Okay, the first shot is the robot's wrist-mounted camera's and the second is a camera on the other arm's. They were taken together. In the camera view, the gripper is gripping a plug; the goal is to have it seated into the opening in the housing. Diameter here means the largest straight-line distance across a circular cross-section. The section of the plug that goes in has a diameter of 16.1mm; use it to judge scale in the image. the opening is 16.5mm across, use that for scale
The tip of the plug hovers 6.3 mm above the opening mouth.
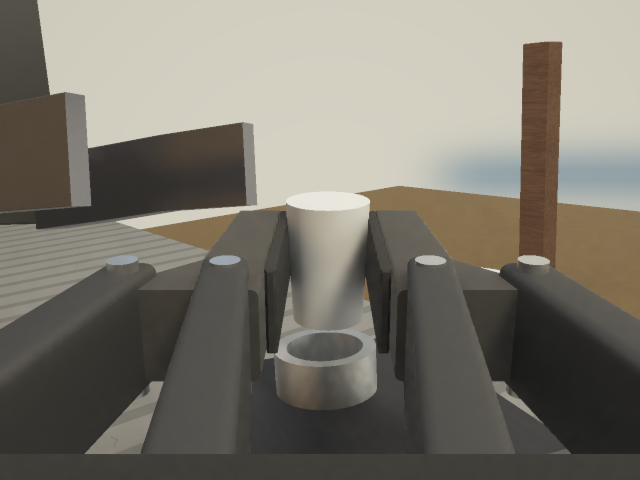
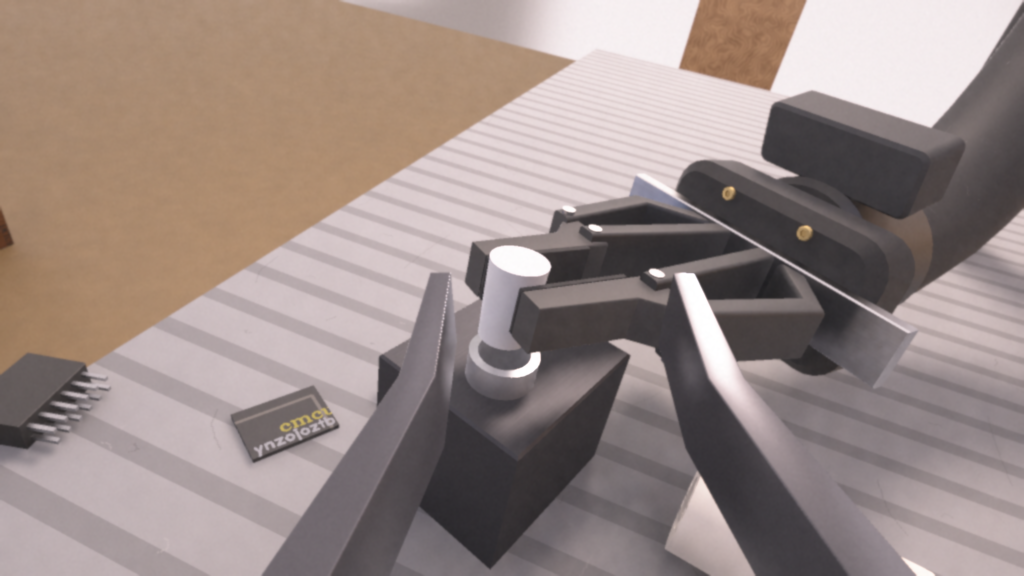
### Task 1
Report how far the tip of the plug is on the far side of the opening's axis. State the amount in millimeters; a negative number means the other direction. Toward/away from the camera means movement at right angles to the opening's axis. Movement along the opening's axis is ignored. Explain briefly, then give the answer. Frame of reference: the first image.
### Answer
The first image: tip at x=327, y=316, opening at x=324, y=345
The second image: tip at x=502, y=334, opening at x=504, y=351
Let g be the gap along the axis, d the offset away from the first image's camera, and s the offset to the right in the first image
s ≈ 1.0 mm
In the first image it looks 6.3 mm out along the axis: 0.93 g + 0.37 d = 6.3
In the second image it looks -1.6 mm across the axis (right is positive): -0.78 d - 0.62 s = -1.6
Solving: g = 6.3 mm, d = 1.3 mm
Answer: +1.3
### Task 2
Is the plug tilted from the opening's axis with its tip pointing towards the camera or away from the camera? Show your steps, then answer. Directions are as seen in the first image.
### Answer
Tip at x=327, y=316
20 mm back along its center line: x=327, y=226
If it were straight, that would be at x=323, y=224
The difference has a component of 1.4 px towards the camera
At about 0.94 px/mm, that's 1.4 / 0.94 = 1.5 mm
Its tail end leans asin(1.5 / 20) = 4° that way, so its tip points away from the camera
Answer: Away
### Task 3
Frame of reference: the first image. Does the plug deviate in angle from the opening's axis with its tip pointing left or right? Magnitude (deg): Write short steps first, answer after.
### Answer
Tip at x=327, y=316
20 mm back along its center line: x=327, y=226
If it were straight, that would be at x=323, y=224
The difference has a component of 4.3 px right
At about 4.84 px/mm, that's 4.3 / 4.84 = 0.9 mm
Its tail end leans asin(0.9 / 20) = 3° that way, so its tip points left
Answer: Left, 3 degrees
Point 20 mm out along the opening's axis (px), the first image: x=320, y=255
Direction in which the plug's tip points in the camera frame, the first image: [0.00, 0.96, 0.29]
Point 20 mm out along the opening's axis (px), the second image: x=515, y=298
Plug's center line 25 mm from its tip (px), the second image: x=520, y=261
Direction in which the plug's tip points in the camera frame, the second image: [-0.20, 0.85, 0.48]
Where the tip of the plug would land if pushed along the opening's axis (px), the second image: x=499, y=350
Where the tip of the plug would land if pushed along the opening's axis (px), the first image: x=329, y=343
